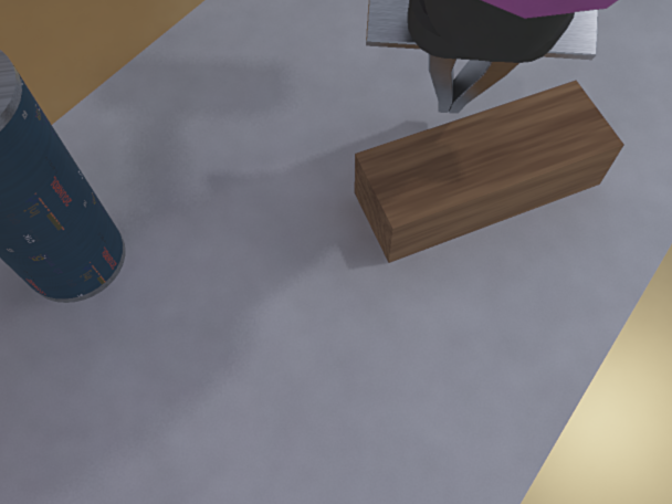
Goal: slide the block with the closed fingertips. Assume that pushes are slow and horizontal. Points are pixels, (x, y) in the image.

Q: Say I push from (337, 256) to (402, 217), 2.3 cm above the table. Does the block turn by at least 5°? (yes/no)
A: no
